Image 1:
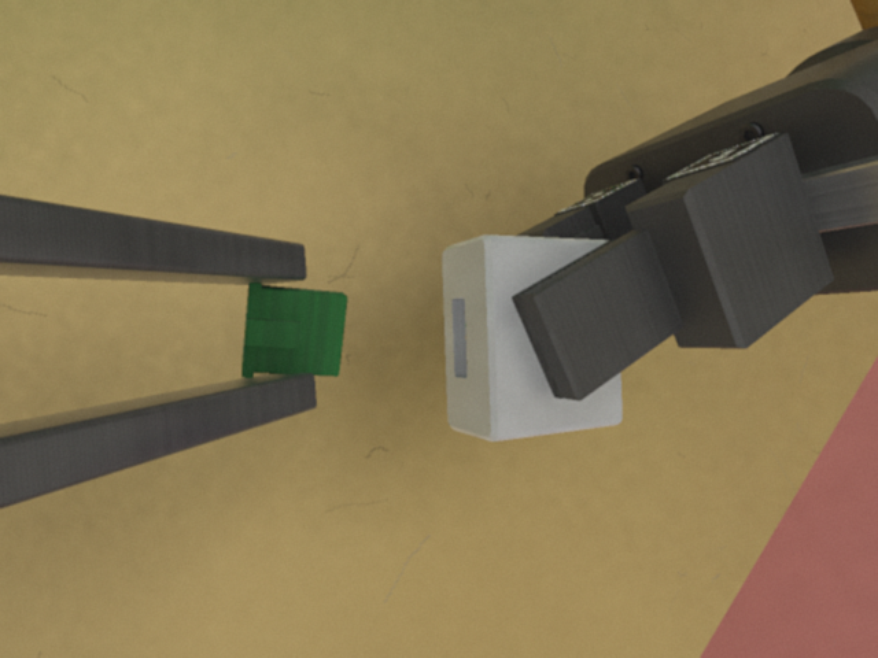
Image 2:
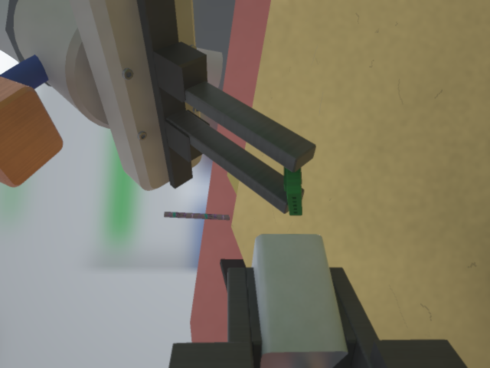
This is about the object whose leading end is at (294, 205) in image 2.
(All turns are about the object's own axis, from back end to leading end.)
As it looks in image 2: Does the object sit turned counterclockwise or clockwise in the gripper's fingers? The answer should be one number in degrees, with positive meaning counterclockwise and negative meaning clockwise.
+12

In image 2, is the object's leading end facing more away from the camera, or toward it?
Toward

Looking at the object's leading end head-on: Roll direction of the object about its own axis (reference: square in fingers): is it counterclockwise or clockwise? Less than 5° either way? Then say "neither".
Counterclockwise

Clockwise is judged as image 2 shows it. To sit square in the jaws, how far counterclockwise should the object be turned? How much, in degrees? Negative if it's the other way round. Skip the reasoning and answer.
-12
